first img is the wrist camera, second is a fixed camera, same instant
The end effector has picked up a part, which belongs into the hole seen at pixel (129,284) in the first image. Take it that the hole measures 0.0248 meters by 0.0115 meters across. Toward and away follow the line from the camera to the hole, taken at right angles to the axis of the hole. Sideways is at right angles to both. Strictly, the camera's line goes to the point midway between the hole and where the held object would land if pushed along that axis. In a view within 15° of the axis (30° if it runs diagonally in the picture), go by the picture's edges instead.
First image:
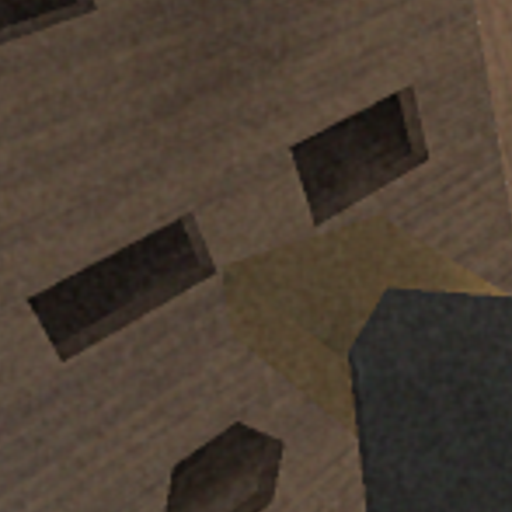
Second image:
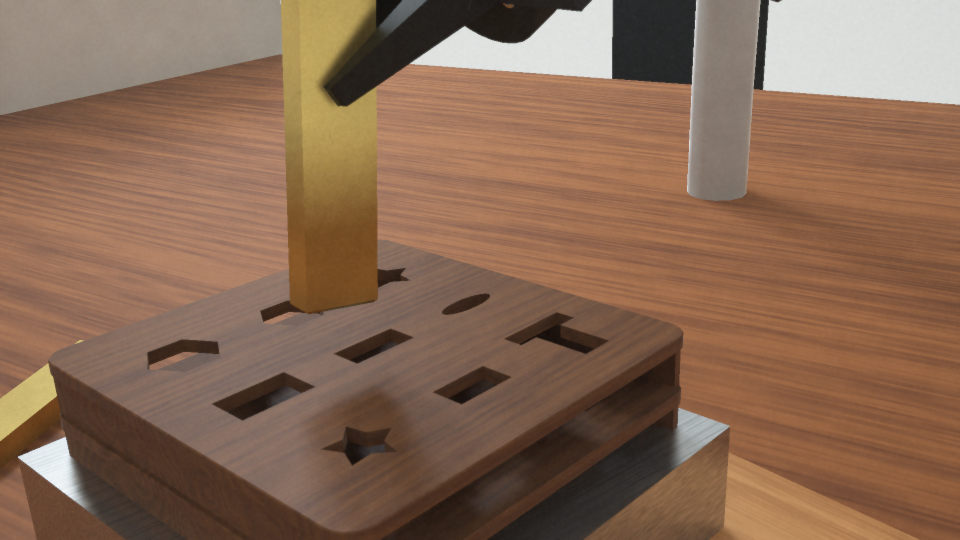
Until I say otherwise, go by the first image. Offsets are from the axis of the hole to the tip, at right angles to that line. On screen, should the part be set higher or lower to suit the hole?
lower
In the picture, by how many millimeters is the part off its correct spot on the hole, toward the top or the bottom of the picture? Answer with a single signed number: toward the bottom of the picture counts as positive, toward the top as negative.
-13.5 mm
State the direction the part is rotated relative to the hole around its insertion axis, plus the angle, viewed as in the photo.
clockwise, 10°
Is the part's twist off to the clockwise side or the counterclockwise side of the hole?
clockwise
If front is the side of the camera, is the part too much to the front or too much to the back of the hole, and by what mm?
Too much to the back, 7.4 mm.
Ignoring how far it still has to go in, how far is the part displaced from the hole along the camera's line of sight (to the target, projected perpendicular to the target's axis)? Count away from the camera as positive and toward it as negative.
+7.4 mm
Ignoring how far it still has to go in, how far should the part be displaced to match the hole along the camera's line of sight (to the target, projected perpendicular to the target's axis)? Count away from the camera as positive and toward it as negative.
-7.4 mm
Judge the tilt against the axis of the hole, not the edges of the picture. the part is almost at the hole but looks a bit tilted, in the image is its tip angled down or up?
its tip is angled up.
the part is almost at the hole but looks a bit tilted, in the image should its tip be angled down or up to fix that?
its tip should be angled down.
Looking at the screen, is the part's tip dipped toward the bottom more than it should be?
No
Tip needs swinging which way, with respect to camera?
Toward the camera.
